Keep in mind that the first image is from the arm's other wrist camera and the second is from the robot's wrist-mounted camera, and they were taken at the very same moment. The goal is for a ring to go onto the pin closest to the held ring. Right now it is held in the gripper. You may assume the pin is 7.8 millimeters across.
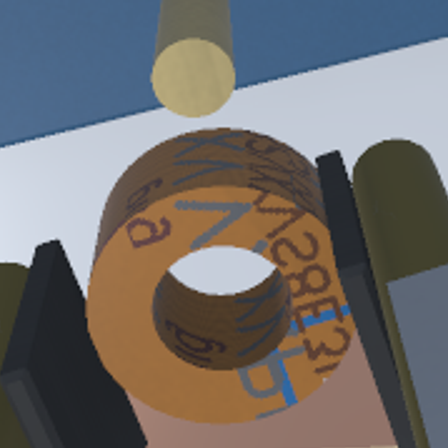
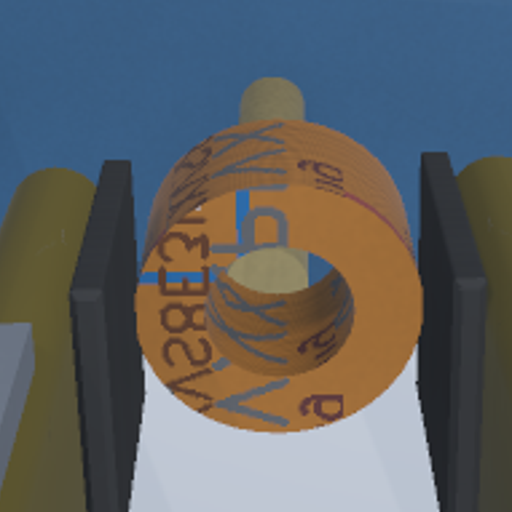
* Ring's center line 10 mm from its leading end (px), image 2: (279, 300)
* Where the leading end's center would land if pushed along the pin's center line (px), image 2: (279, 175)
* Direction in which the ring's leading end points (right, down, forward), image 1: [-0.04, -0.33, 0.94]
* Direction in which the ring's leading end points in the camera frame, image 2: [-0.04, -0.33, 0.94]
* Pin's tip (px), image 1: (193, 78)
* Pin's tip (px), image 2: (266, 284)
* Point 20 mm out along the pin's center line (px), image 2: (262, 424)
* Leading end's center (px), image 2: (278, 235)
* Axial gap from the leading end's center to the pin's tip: 10.5 mm
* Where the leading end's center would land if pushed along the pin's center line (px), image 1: (220, 190)
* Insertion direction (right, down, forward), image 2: [-0.02, -0.36, 0.93]
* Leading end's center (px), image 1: (221, 239)
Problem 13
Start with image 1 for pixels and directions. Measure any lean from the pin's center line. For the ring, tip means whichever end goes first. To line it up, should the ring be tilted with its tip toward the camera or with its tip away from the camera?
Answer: Tilt it 2.0° with its tip away from the camera.
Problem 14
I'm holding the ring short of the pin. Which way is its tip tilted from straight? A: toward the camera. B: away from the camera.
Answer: A
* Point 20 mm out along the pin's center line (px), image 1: (191, 160)
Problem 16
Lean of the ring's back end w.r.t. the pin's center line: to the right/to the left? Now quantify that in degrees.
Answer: 0.5° left
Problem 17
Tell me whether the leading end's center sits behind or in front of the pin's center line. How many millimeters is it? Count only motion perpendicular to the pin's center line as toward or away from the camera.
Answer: 11.4 mm behind
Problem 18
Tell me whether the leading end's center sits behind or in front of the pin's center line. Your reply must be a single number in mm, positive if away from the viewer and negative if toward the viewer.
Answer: +11.4
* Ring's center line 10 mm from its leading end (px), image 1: (222, 298)
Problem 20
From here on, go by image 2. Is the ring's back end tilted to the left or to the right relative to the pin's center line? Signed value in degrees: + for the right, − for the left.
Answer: +1.1
